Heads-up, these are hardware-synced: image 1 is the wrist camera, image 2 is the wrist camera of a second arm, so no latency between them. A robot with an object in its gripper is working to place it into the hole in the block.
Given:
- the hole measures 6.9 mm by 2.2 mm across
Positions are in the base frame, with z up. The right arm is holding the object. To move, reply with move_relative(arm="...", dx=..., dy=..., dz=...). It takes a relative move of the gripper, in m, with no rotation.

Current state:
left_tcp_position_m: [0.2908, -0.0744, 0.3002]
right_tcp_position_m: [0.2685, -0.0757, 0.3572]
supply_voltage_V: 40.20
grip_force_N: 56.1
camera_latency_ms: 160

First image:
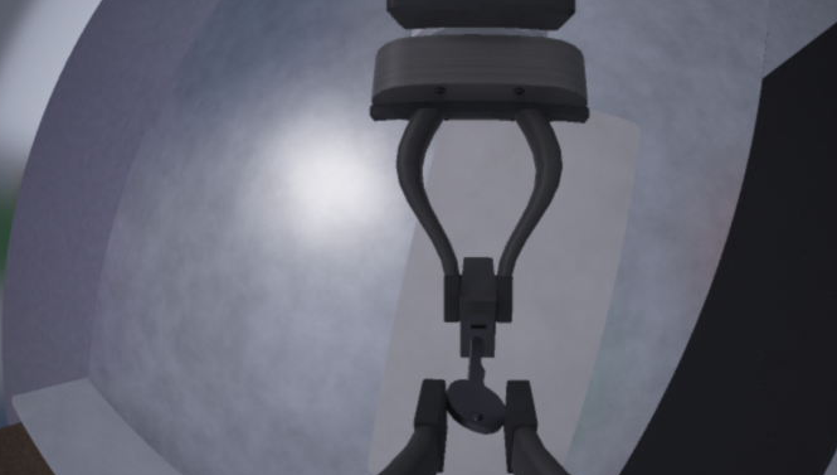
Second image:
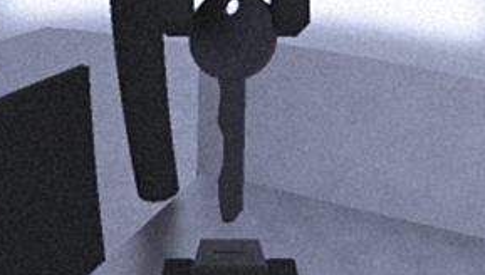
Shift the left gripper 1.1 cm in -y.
move_relative(arm="left", dx=0.0000, dy=-0.0110, dz=0.0000)
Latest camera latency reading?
160 ms
